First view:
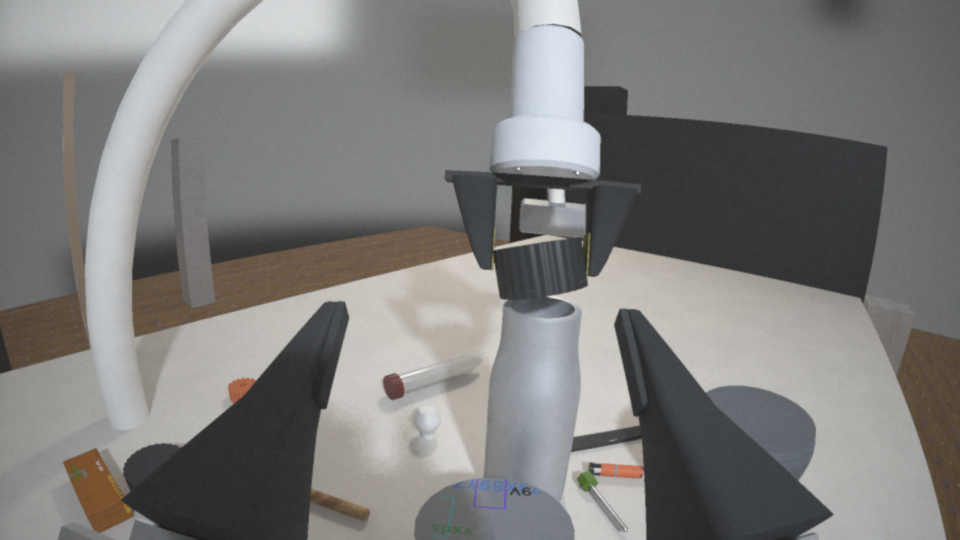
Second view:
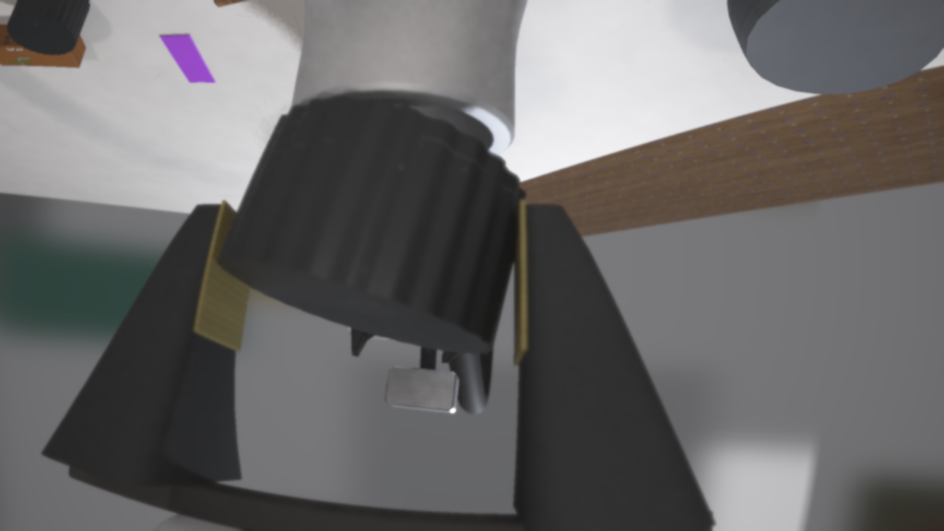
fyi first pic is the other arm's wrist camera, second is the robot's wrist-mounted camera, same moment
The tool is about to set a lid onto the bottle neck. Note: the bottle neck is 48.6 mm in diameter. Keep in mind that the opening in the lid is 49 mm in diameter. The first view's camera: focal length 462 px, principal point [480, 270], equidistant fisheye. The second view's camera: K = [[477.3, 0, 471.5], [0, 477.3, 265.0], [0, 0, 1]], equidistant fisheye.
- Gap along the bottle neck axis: 9.4 mm

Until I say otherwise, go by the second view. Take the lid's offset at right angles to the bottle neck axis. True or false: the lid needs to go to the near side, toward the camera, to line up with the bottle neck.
False

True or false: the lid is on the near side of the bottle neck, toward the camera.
True
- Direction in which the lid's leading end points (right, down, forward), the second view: [0.25, -0.92, 0.29]
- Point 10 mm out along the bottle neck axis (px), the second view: [397, 183]
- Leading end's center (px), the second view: [397, 178]
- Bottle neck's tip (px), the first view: [542, 306]
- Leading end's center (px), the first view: [543, 291]
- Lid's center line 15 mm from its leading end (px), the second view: [374, 244]
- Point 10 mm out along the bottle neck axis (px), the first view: [544, 291]
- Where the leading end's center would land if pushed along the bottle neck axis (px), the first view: [542, 305]
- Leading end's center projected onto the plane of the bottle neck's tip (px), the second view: [400, 136]
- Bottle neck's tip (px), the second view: [401, 138]

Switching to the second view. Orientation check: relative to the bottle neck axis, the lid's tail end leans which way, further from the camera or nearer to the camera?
Nearer
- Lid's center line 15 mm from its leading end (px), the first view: [540, 266]
